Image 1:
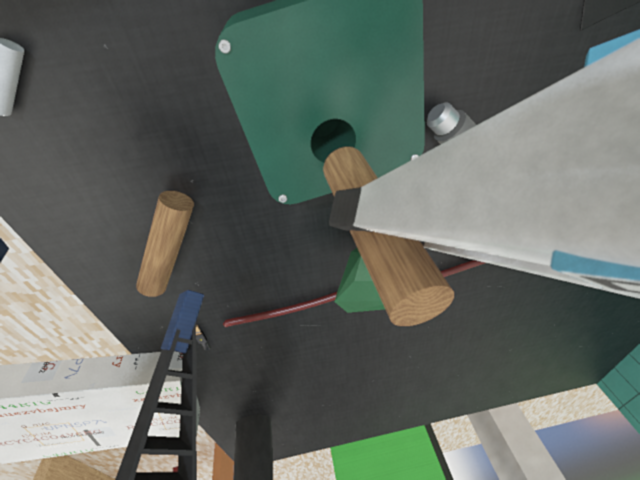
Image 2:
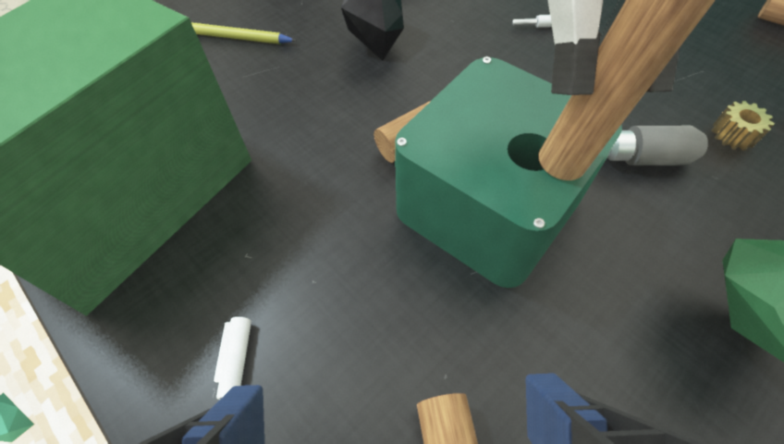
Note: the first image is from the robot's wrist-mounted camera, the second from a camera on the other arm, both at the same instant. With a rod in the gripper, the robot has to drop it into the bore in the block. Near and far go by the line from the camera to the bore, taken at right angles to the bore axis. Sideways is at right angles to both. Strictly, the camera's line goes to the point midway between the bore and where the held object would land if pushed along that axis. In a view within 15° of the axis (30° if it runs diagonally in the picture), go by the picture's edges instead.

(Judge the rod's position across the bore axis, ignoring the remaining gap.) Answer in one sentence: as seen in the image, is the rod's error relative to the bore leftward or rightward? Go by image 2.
Its error is rightward.

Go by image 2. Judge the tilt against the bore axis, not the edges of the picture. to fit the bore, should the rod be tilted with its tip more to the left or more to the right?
right

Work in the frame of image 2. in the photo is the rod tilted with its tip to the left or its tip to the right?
left

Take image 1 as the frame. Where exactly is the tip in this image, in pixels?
(343, 166)

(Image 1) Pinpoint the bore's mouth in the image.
(333, 142)

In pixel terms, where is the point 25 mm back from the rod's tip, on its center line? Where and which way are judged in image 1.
(360, 196)

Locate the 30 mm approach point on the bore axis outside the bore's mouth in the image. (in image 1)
(349, 172)

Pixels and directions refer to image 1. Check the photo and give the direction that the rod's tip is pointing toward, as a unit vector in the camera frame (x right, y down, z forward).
[-0.24, -0.68, 0.69]

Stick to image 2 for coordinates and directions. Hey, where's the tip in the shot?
(562, 160)

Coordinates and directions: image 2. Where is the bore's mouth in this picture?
(532, 151)

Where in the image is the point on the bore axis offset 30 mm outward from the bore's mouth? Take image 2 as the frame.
(551, 98)

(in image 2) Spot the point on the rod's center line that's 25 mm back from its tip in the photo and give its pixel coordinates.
(589, 119)

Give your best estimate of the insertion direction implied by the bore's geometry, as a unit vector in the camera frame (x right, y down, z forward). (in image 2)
[0.01, 0.52, 0.85]

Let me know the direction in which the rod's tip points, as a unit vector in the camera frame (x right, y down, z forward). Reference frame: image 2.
[-0.10, 0.49, 0.86]

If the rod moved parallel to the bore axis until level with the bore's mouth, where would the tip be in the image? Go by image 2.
(561, 162)

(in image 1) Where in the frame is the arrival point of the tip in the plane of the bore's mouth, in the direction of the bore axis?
(343, 165)
